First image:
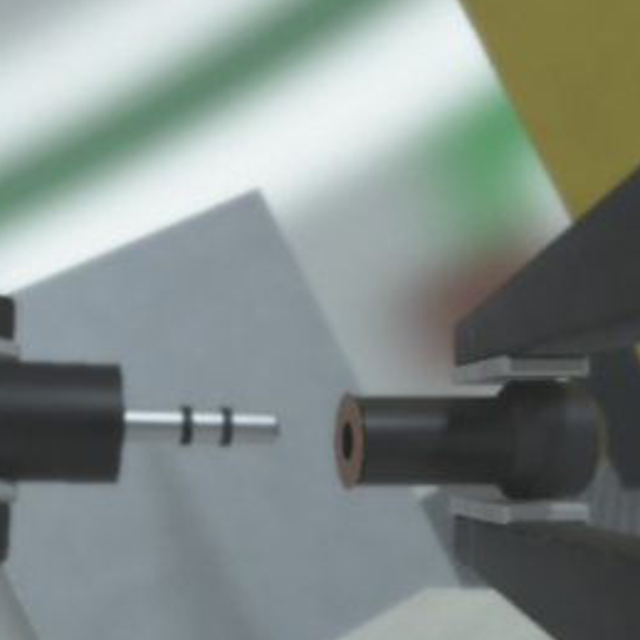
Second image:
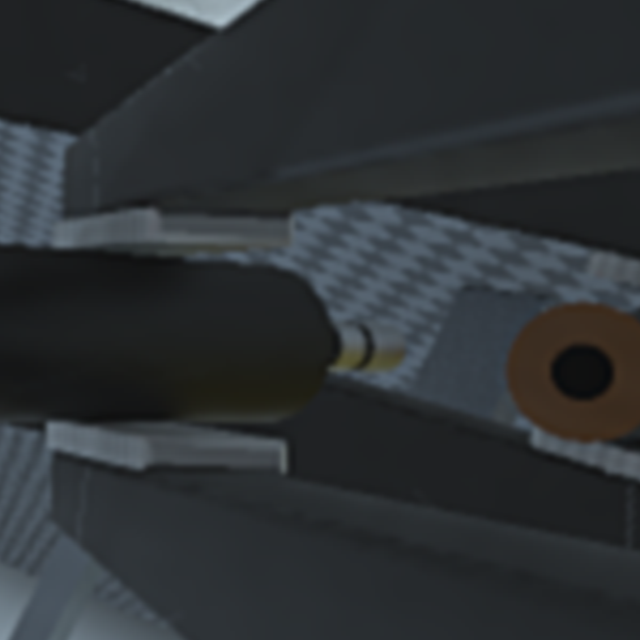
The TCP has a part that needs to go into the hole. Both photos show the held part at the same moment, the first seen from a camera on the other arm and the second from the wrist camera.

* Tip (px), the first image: (275,428)
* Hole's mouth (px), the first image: (347,441)
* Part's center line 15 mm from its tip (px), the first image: (105,423)
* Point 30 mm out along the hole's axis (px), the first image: (40,442)
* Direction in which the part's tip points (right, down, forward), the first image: [0.99, 0.02, 0.14]
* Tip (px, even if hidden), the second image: (386,348)
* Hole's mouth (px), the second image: (582,372)
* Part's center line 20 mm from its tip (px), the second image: (199,340)
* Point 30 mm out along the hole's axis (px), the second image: (347,360)
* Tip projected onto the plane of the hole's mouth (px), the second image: (450,351)
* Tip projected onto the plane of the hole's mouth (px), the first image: (376,427)
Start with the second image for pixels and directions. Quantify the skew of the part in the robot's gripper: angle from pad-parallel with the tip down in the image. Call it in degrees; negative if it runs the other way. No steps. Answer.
0
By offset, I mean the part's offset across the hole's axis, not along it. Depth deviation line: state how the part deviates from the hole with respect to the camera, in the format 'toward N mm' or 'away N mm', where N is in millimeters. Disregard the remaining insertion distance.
away 9 mm
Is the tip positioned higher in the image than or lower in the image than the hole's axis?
Higher
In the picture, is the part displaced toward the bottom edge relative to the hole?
No
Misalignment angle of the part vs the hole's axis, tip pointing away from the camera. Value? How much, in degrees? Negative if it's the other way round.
-4
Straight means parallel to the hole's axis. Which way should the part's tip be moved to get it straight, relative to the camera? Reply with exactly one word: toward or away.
away
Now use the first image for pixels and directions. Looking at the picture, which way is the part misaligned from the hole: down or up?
Up
